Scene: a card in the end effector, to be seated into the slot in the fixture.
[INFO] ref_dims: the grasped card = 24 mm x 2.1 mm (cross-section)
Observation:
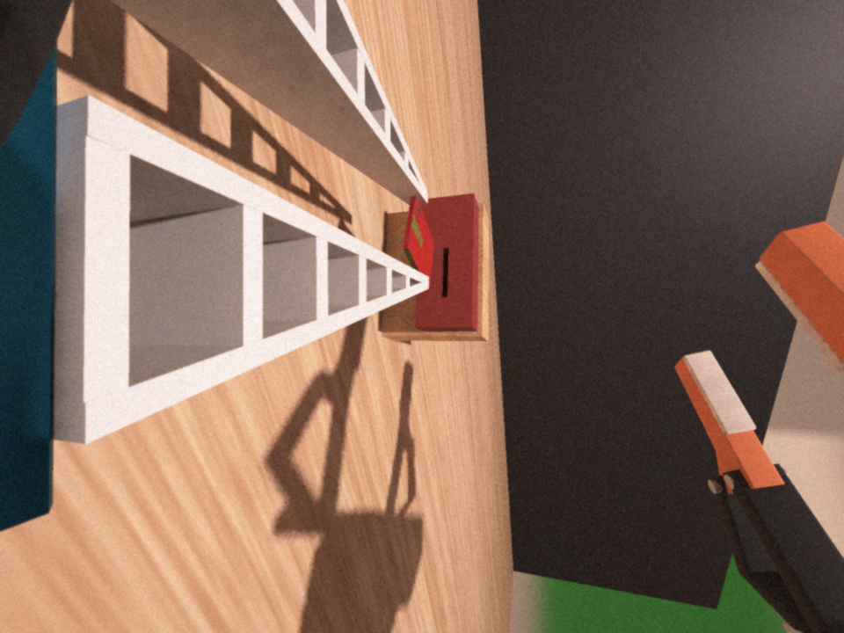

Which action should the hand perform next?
Swing the card's tail end 3° to the left and 15° toward the bottom of the picture, pivoting on its leading end. Move the card 1.5 mm to the right and 4.3 mm toward the top of the picture. Then guide it straight in.
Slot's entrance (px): [445, 272]
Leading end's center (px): [429, 268]
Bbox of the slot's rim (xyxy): [441, 247, 448, 297]
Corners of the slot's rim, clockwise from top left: [442, 248], [448, 247], [447, 297], [441, 297]
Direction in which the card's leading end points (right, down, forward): [0.24, 0.42, 0.88]
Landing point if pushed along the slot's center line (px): [442, 281]
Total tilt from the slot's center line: 15°
